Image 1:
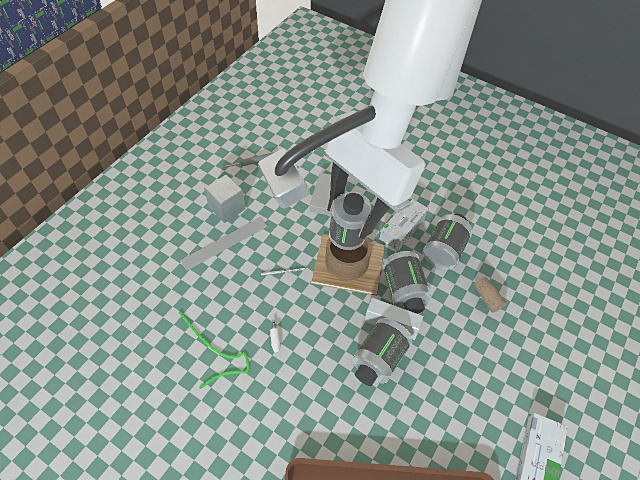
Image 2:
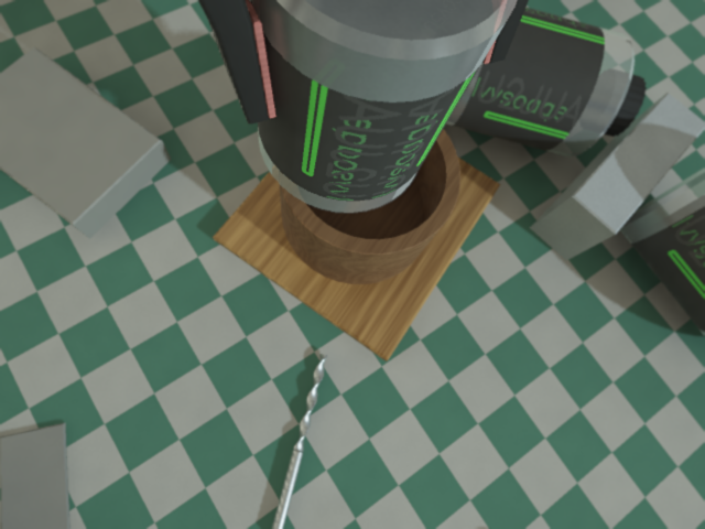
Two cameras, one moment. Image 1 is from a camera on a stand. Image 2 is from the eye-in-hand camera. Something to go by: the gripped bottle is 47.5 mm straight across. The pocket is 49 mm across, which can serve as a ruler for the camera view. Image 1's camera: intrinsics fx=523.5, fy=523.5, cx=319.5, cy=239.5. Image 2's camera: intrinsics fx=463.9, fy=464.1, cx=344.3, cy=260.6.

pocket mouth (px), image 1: [349, 246]
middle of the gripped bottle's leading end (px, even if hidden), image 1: [347, 234]
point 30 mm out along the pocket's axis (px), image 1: [350, 233]
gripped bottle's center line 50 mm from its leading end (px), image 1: [351, 212]
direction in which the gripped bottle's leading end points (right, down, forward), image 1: [-0.06, 0.53, 0.85]
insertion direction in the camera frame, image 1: [-0.03, 0.56, 0.83]
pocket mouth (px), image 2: [371, 166]
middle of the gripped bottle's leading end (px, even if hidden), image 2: [341, 140]
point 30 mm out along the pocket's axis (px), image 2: [389, 109]
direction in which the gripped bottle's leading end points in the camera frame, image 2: [-0.15, 0.31, 0.94]
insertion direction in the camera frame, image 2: [-0.10, 0.30, 0.95]
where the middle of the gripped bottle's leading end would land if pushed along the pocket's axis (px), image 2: [337, 161]
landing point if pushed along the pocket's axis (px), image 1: [346, 240]
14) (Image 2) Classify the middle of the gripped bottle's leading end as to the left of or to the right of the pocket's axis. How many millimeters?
left, 11 mm
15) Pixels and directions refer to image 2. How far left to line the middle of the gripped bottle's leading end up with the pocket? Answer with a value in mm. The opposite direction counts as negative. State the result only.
-11
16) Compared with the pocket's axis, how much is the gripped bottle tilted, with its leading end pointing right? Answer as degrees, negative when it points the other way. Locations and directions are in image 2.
-2.3
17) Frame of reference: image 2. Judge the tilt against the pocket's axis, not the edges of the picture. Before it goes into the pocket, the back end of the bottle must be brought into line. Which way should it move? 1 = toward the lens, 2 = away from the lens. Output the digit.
1
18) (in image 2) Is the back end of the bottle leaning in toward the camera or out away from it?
away
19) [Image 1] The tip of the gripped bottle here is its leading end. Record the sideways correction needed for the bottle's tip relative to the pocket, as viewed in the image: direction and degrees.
Right, 2.2°
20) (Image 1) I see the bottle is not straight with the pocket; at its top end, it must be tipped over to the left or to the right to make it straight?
It must be tipped to the left.
